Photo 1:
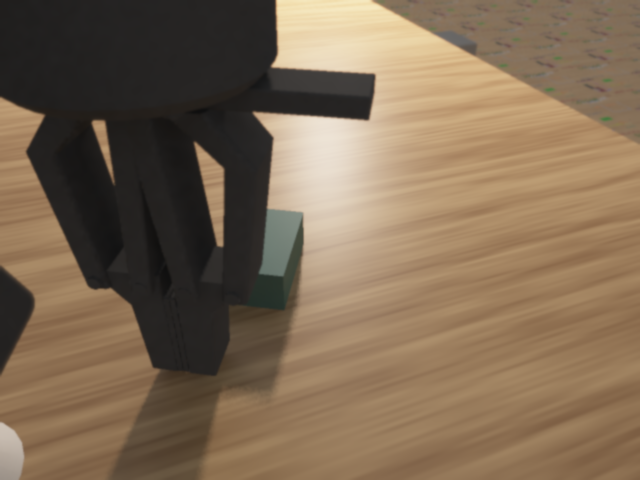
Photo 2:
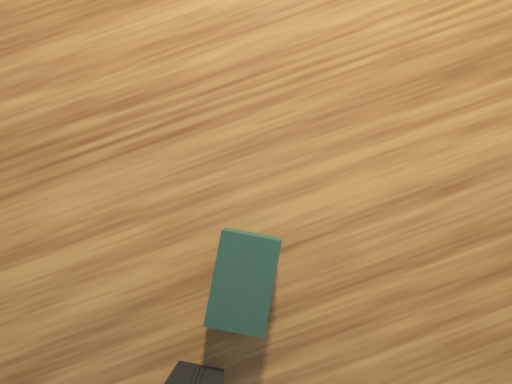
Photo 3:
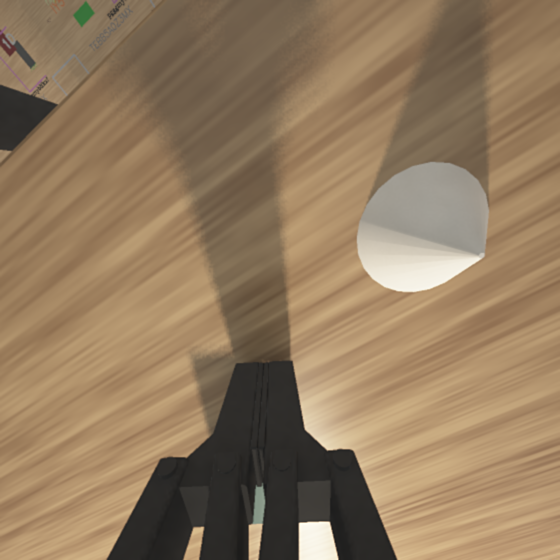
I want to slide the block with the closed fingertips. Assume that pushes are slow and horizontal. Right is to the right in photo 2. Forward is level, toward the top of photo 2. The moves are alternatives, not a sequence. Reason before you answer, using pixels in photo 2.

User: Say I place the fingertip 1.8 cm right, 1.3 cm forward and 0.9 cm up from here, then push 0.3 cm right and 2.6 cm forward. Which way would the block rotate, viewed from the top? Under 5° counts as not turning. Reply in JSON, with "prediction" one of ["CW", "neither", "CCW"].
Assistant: Center of mass: (243, 279)
Path: (233, 363) to (238, 309)
Looking along the push, its line passes 0.1 cm left of the center of mass.
That leaves almost no lever to turn it.
Answer: {"prediction": "neither"}

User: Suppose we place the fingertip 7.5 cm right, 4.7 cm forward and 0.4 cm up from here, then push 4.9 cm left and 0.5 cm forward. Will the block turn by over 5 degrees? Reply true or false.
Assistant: Center of mass: (243, 279)
Path: (347, 290) to (248, 280)
The line of the push goes through the center of mass.
That leaves almost no lever to turn it.
Answer: false

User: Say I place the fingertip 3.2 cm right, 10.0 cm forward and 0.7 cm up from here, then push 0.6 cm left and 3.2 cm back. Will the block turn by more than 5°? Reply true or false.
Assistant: Center of mass: (243, 279)
Path: (261, 183) to (249, 249)
The line of the push goes through the center of mass.
That leaves almost no lever to turn it.
Answer: false

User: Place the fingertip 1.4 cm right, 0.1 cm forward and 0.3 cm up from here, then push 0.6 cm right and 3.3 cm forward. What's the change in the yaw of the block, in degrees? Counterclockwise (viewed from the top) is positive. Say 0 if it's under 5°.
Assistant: Center of mass: (243, 279)
Path: (224, 382) to (237, 316)
The line of the push goes through the center of mass.
That leaves almost no lever to turn it.
Answer: 0
